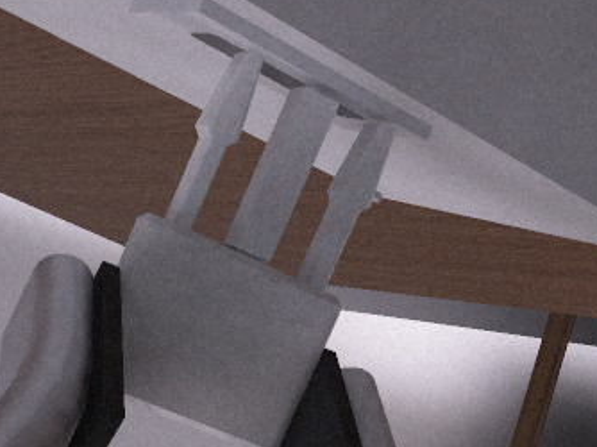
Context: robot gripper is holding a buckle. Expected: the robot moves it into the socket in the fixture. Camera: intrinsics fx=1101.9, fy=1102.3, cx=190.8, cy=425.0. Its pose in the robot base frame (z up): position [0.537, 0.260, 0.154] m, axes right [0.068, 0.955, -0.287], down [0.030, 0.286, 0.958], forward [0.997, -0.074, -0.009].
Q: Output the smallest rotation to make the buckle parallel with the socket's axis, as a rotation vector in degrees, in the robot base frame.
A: [-2, 0, 0]
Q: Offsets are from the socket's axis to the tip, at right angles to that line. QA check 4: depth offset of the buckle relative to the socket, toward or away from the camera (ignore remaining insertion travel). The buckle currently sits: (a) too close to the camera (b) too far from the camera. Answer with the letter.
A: a
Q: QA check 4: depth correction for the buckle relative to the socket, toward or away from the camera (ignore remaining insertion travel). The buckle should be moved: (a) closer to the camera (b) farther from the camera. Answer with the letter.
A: b
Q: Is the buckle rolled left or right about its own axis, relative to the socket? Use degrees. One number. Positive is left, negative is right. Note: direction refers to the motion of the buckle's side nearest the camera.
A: +14
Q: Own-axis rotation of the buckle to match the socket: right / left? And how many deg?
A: Right, 14°
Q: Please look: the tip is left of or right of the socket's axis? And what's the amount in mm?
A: Right, 4.9 mm
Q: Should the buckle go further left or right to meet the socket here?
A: left
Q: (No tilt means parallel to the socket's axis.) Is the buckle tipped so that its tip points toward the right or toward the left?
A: Its tip points toward the right.
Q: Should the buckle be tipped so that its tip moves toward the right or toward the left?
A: Its tip should move toward the left.
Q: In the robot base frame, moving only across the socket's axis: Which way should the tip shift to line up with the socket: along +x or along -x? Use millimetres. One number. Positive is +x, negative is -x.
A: +2.3
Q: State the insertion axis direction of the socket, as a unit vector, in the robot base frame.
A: [-0.13, 0.10, -0.99]
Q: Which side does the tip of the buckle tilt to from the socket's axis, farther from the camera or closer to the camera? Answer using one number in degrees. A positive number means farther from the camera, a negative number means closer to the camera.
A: 0
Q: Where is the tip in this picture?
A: (316, 92)
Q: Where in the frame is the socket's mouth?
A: (280, 77)
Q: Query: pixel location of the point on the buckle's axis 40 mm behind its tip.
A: (187, 387)
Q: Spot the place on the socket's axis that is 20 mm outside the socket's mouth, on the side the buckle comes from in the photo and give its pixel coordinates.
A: (221, 227)
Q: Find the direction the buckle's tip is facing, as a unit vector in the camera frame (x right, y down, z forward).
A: [0.40, -0.91, -0.13]
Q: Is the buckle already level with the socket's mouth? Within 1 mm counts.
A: Yes
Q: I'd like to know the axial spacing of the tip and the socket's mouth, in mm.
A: 0.5 mm
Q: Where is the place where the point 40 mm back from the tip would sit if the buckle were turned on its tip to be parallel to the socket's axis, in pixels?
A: (196, 391)
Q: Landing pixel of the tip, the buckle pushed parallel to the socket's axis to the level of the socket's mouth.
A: (318, 88)
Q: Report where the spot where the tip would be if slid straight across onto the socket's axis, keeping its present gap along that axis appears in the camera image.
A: (279, 81)
